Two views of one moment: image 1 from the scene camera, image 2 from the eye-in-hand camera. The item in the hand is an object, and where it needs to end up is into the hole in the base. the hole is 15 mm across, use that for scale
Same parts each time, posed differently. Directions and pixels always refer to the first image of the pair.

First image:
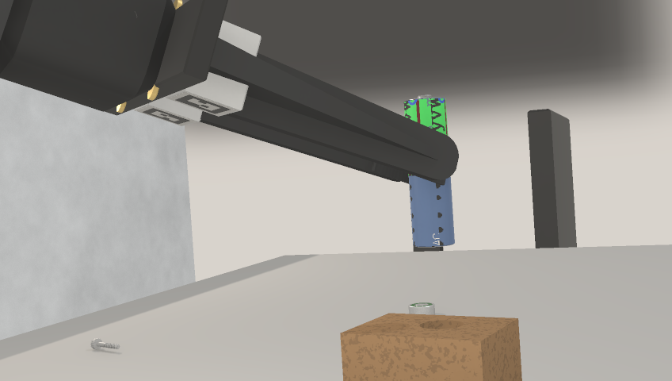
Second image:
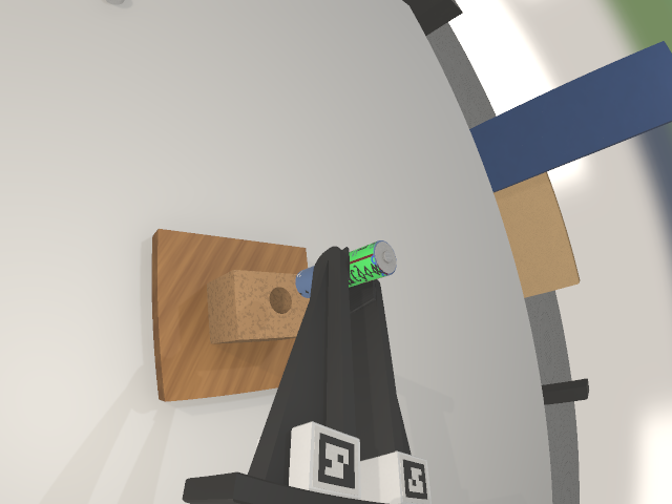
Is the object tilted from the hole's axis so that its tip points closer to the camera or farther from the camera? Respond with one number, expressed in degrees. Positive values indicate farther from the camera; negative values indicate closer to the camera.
0
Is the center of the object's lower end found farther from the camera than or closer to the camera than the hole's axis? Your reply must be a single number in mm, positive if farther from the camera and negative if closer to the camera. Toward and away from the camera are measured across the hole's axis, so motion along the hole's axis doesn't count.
4.1

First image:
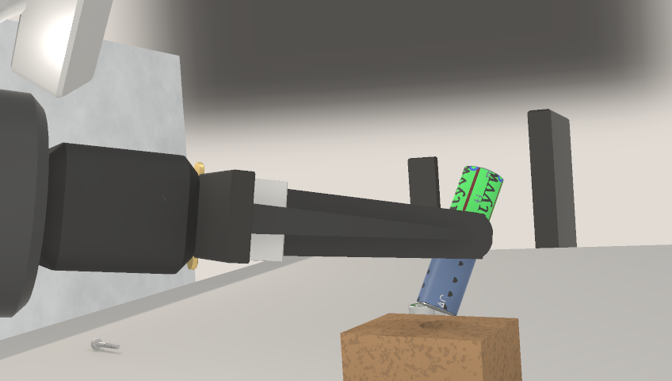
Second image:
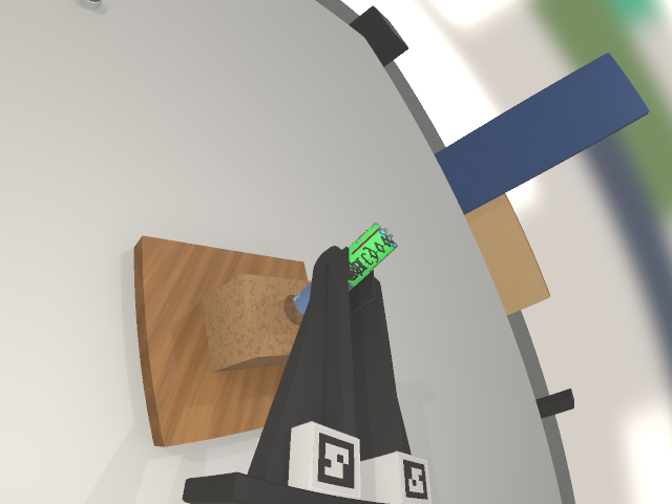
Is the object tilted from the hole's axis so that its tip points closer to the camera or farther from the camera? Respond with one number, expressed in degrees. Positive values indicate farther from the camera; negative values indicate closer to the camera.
-15
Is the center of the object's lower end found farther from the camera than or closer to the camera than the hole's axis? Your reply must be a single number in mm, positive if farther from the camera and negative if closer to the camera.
-1.4

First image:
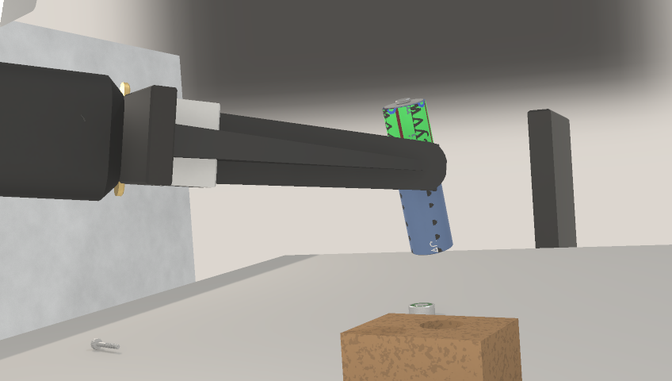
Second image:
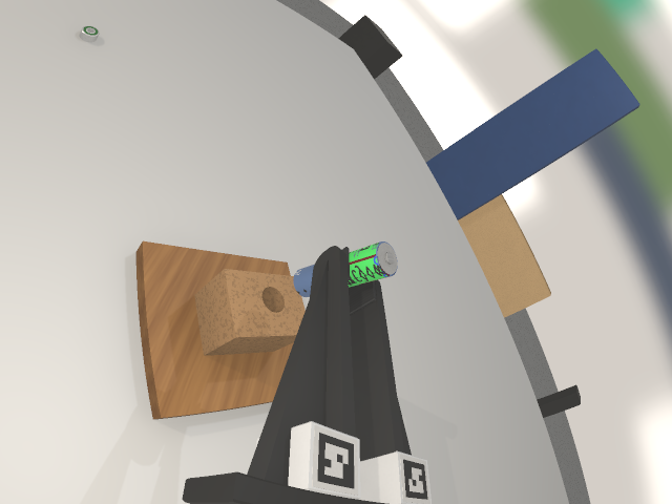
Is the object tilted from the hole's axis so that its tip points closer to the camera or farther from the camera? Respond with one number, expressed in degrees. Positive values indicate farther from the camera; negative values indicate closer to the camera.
11
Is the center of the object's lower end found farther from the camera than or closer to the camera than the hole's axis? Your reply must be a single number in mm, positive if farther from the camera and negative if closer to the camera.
-1.2

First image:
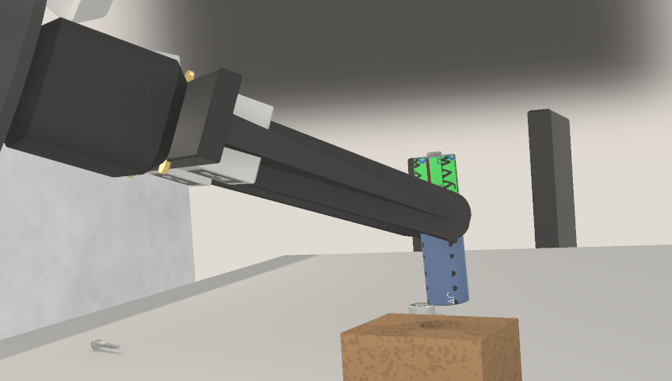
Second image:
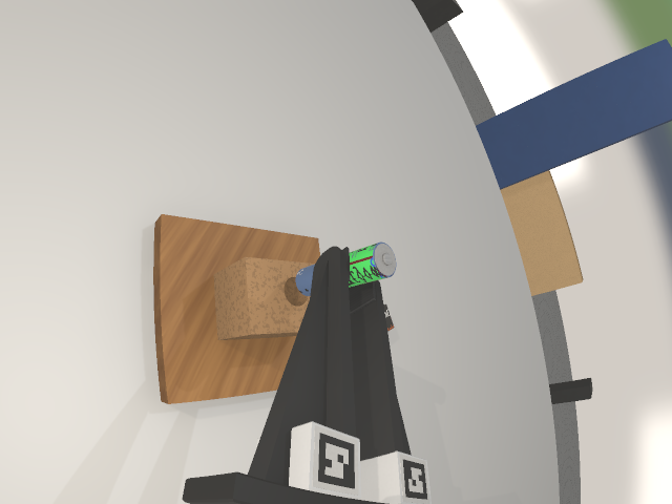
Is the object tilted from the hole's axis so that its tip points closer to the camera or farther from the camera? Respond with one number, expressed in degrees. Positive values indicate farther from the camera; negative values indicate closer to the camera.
2
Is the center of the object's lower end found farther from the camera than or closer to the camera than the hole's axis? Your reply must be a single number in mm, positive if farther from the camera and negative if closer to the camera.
2.4
